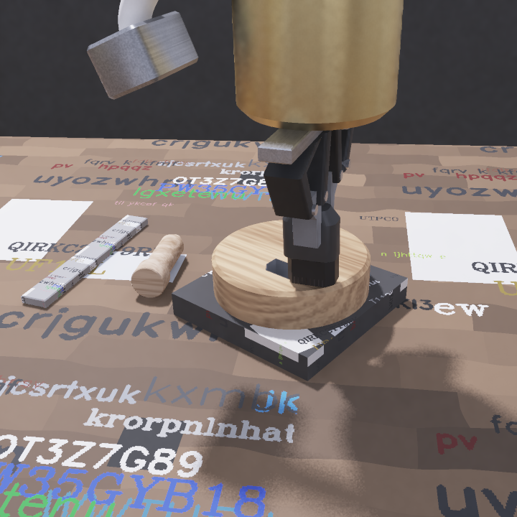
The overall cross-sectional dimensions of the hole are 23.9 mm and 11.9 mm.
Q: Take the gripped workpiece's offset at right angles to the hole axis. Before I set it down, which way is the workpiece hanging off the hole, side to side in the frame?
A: Right
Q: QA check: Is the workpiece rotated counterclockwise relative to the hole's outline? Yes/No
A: Yes
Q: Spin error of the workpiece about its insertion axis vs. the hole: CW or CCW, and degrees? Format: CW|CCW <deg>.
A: CCW 20
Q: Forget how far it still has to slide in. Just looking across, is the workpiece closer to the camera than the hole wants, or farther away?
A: closer
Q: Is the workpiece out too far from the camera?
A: No
